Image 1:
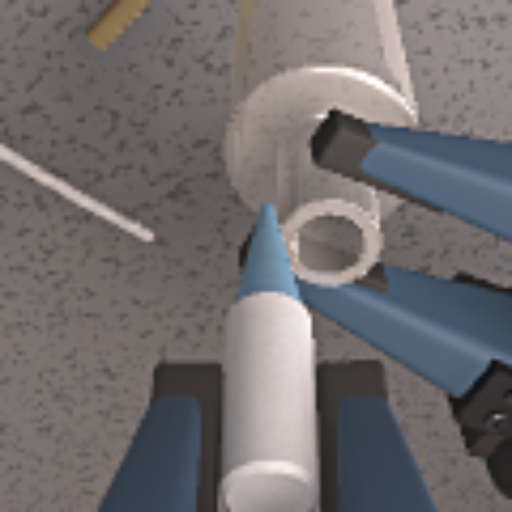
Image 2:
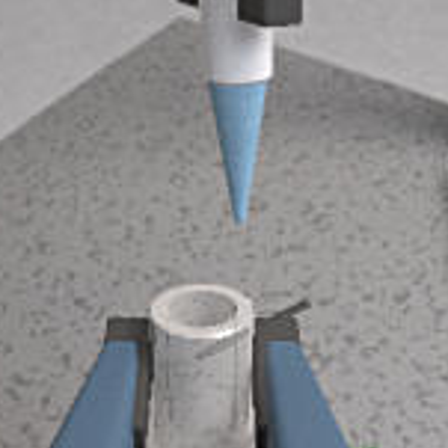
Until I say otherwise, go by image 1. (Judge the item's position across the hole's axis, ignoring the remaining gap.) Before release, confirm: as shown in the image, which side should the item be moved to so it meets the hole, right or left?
Right
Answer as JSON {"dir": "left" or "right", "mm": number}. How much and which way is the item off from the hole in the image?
{"dir": "left", "mm": 11}
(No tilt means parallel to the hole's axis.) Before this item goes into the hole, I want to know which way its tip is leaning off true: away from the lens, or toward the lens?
Toward the lens
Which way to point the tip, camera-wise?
Away from the camera.
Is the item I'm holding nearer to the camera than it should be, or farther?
It's nearer than it should be.
